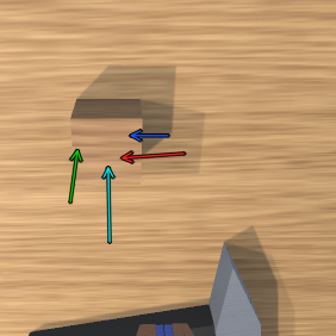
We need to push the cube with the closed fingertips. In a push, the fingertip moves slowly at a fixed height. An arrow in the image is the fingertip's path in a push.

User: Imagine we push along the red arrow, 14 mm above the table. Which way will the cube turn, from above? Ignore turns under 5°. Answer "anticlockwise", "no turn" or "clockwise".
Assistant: clockwise
